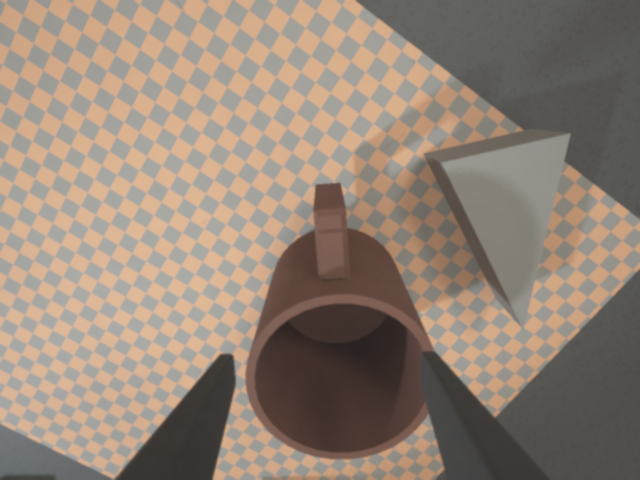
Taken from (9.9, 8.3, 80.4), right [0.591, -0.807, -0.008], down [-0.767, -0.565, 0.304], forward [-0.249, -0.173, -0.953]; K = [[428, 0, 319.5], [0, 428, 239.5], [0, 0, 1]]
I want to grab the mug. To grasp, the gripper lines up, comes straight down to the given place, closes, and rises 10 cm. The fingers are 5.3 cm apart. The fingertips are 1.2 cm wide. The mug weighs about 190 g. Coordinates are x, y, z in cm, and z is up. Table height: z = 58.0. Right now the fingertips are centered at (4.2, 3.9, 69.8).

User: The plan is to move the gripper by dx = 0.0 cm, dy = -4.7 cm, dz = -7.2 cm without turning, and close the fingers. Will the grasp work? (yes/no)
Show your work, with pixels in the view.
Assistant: Open fingertips: (350, 330) and (464, 328)
Their height above the table: 4.6 cm
Way in: clear.
The fingers overlap it by 4.0 cm from their tips.
Width at the pads: 0.5 cm
Once gripped, the pads press on it about 15° from head-on.
Weight: about 190 g
Center of mass: (336, 308), 3.5 cm horizontally from the middle of where it's gripped
The pads can hold that.
Answer: yes
